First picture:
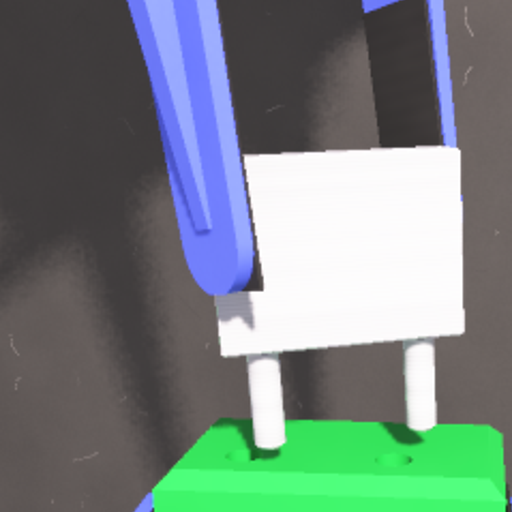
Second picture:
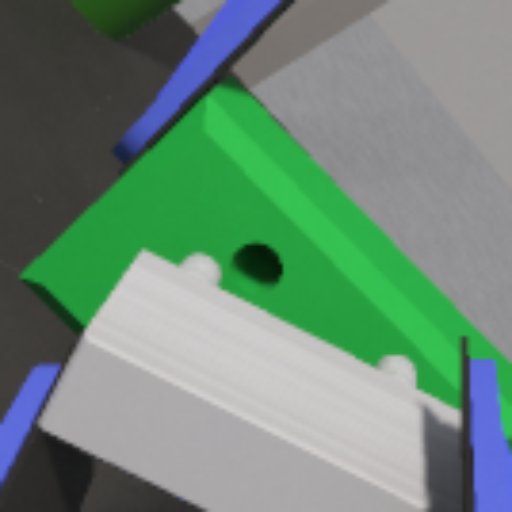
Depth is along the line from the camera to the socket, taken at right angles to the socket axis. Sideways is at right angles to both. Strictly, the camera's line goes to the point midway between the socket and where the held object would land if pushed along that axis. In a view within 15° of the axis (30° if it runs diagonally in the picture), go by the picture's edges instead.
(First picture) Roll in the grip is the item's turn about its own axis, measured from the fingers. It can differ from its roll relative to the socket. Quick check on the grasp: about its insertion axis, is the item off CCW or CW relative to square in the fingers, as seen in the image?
CW
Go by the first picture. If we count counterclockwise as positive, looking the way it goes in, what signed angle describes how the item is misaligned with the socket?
18°
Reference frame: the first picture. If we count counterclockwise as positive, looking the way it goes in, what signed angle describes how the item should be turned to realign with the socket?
-18°
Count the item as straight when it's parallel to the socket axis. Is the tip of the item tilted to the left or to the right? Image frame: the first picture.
The tip is tilted to the right.
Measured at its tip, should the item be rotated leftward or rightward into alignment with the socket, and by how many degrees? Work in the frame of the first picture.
Leftward, 2°
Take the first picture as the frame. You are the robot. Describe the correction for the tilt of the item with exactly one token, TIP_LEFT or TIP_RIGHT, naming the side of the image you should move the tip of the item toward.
TIP_LEFT
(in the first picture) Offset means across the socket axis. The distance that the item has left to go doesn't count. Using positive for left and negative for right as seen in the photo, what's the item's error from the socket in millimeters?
-4.3 mm
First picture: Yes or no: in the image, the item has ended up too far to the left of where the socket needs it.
No
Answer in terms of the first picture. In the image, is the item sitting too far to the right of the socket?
Yes
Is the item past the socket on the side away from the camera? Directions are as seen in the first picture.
No
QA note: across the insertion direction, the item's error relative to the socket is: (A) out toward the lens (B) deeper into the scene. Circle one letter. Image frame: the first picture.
A
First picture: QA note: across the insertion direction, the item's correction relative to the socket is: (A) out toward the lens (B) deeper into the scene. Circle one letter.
B
